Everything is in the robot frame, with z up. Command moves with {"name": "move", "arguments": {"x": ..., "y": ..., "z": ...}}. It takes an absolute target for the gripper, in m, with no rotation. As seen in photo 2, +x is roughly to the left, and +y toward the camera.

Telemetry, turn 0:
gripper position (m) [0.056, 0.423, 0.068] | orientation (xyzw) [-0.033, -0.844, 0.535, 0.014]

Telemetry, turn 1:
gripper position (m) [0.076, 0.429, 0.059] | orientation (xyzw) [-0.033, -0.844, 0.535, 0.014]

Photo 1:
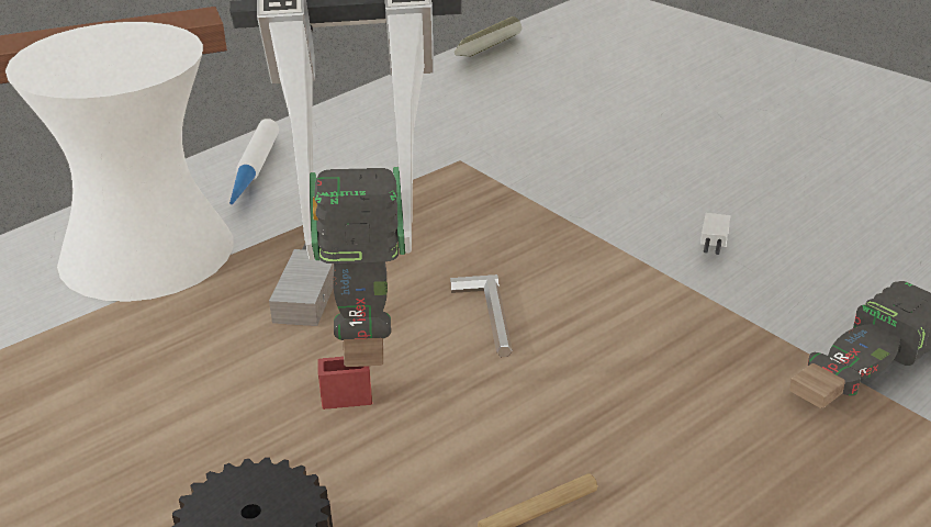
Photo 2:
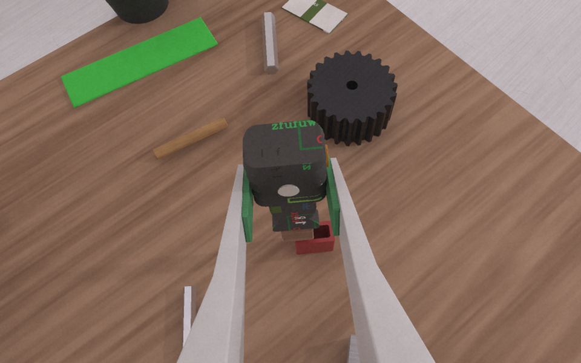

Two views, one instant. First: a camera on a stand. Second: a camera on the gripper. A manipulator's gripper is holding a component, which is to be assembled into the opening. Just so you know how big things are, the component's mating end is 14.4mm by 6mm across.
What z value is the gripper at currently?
0.059 m
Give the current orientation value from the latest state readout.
[-0.033, -0.844, 0.535, 0.014]
